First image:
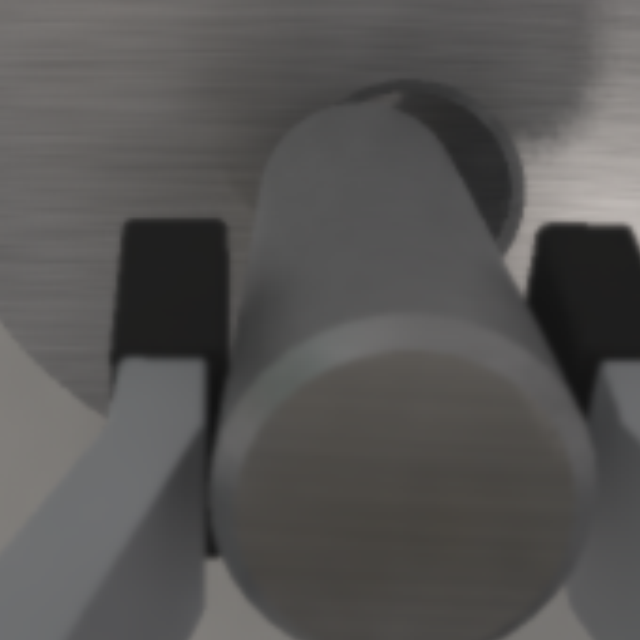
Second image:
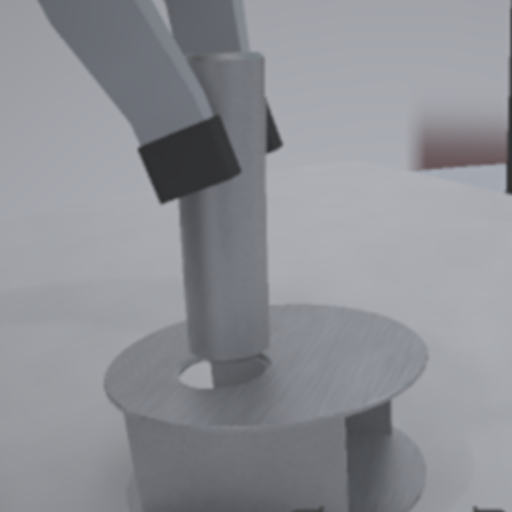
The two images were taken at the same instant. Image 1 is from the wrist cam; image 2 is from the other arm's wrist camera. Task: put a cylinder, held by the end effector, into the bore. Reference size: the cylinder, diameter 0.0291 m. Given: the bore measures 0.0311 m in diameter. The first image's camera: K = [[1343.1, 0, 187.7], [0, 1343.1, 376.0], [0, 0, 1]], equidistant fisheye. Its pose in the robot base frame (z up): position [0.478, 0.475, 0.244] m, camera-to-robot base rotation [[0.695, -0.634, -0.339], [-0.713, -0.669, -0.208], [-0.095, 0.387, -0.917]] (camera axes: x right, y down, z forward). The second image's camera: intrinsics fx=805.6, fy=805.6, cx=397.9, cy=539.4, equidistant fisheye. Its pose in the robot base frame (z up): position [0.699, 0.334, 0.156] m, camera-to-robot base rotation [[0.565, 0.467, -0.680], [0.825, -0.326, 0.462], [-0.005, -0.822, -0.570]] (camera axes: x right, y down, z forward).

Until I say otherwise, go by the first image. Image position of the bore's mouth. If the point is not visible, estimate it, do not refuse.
(409, 195)
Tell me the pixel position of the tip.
(359, 199)
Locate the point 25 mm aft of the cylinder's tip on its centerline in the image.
(366, 241)
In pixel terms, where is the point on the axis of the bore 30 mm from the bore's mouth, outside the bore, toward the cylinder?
(423, 256)
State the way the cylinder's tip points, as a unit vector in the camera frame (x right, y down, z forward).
[0.09, -0.35, 0.93]
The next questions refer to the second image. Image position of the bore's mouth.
(222, 368)
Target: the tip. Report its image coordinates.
(229, 349)
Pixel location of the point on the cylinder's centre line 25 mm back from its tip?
(226, 282)
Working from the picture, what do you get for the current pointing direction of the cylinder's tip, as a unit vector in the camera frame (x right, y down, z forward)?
[-0.04, 0.81, 0.58]
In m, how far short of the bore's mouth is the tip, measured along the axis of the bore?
0.0041 m
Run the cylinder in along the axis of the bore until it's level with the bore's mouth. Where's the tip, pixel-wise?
(230, 360)
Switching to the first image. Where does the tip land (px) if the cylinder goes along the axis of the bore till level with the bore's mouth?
(359, 191)
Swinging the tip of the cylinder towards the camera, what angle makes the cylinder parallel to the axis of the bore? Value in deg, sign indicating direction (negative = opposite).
+2.4
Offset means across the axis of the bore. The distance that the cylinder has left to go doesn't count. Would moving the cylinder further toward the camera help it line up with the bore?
No
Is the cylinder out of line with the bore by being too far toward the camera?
Yes
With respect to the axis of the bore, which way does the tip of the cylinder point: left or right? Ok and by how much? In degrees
Left, 0.9°
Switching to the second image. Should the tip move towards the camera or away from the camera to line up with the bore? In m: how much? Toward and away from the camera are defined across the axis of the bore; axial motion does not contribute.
Towards, 0.0067 m
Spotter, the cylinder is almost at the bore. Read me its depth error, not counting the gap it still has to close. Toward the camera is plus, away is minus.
-6.7 mm
